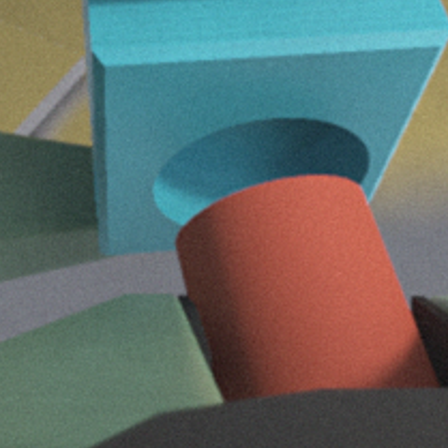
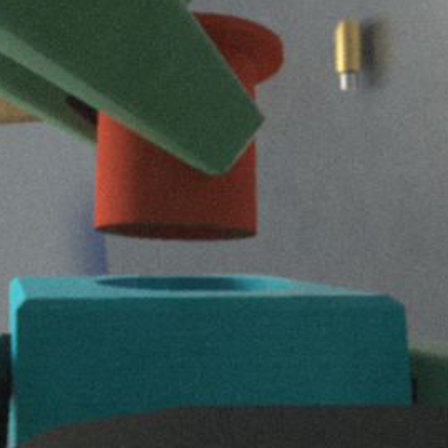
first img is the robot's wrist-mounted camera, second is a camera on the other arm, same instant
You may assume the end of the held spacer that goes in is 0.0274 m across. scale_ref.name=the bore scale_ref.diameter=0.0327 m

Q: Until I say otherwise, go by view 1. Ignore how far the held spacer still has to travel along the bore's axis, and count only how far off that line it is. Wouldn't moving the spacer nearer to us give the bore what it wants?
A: No
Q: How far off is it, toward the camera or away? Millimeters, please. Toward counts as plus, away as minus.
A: +3 mm
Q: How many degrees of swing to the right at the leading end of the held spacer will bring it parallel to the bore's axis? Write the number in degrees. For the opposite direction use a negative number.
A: 5
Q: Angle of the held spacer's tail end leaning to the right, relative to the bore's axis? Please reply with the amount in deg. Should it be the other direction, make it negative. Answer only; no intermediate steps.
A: 5
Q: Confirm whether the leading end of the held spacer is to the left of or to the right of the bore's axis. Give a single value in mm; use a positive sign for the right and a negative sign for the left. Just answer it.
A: 0
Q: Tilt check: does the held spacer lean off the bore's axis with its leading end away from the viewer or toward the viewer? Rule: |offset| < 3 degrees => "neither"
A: toward
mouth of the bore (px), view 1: (260, 181)
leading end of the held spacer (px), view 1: (269, 223)
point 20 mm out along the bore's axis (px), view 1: (288, 307)
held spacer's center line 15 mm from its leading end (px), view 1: (301, 327)
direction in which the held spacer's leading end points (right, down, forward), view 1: [-0.19, -0.81, 0.55]
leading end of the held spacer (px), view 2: (173, 232)
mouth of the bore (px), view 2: (189, 282)
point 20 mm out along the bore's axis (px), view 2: (185, 168)
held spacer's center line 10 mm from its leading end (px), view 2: (174, 176)
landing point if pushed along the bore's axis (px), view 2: (174, 283)
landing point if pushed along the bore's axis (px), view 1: (258, 171)
